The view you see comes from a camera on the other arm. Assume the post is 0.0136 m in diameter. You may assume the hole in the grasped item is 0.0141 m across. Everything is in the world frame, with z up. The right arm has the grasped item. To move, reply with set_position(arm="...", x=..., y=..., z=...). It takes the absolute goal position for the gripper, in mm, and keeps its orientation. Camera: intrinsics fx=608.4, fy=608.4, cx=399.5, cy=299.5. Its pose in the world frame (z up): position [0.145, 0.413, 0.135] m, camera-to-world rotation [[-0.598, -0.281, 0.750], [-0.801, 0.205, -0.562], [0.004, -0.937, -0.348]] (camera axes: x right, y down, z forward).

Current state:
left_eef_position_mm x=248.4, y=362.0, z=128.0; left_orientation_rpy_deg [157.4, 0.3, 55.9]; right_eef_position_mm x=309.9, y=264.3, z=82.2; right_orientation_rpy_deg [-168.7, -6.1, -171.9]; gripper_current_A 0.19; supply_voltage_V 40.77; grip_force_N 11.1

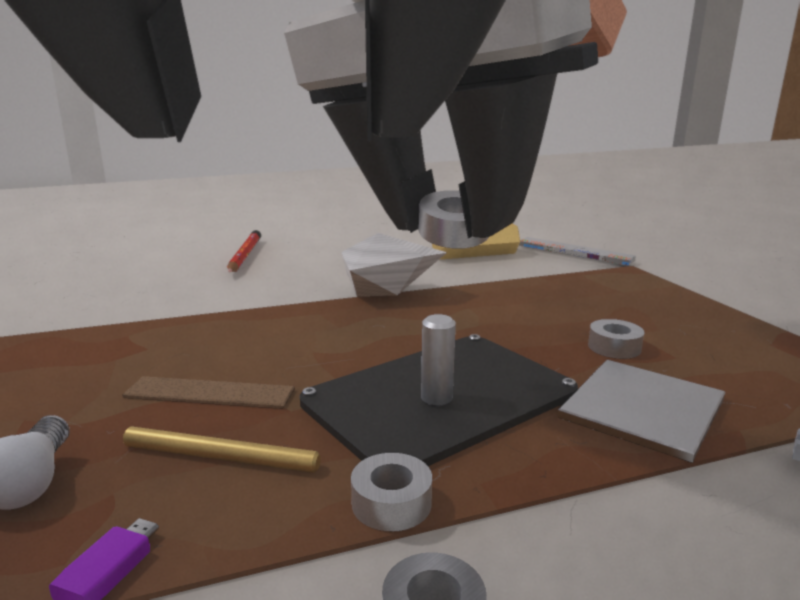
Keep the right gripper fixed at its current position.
set_position(arm="right", x=309.9, y=264.3, z=82.2)

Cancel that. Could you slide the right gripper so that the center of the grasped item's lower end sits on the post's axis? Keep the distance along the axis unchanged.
set_position(arm="right", x=317.3, y=264.1, z=82.2)
